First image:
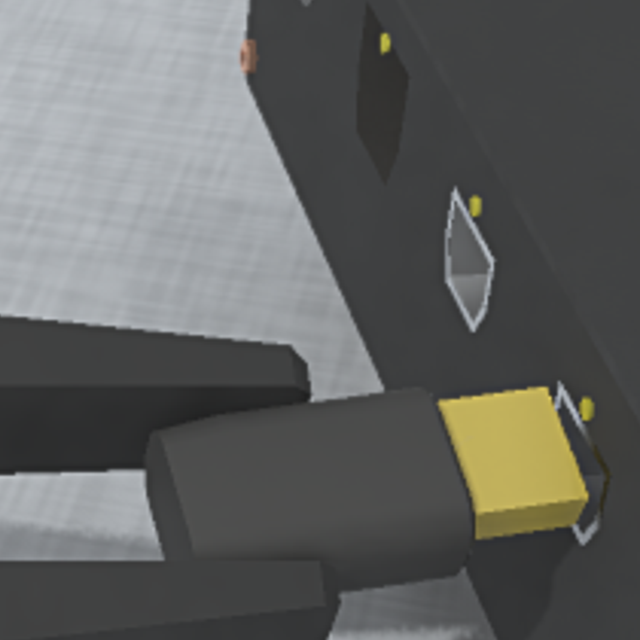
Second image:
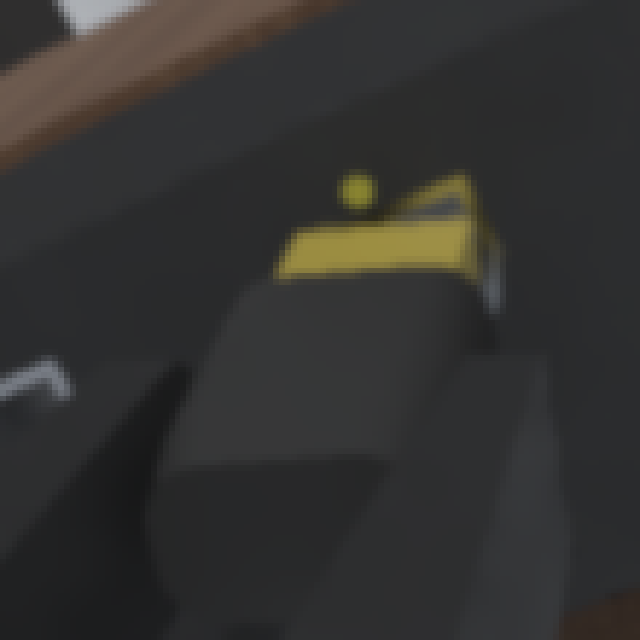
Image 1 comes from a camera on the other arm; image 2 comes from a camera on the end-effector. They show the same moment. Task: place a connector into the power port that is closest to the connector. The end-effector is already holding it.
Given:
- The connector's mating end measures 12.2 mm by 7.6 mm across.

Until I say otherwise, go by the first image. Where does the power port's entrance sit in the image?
[575, 470]
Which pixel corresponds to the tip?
[558, 464]
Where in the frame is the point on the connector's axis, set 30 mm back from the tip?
[239, 509]
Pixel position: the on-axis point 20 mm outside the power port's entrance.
[359, 485]
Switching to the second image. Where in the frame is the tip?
[392, 275]
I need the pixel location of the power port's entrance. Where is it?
[404, 275]
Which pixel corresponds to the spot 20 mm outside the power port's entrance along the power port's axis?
[328, 408]
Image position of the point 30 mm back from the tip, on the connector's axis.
[311, 484]
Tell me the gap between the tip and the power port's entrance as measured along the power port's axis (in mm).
2 mm
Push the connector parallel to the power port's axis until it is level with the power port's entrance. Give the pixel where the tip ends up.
[399, 265]
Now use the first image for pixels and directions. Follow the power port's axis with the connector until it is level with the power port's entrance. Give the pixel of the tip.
[577, 463]
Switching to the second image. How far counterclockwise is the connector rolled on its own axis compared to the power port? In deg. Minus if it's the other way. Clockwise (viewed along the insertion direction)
-20
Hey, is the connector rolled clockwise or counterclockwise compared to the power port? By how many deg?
clockwise, 20 degrees
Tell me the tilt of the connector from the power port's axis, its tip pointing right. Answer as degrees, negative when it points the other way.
-5
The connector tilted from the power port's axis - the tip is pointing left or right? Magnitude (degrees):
left, 5 degrees
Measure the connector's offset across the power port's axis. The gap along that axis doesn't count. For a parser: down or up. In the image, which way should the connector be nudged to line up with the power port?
down
